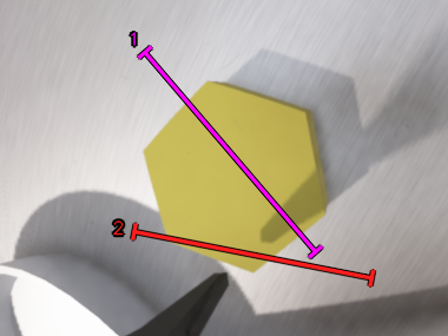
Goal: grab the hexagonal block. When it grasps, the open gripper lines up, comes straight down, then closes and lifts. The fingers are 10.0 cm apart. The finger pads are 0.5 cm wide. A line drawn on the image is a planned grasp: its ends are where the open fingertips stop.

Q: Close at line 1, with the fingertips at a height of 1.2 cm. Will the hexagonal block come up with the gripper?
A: Yes
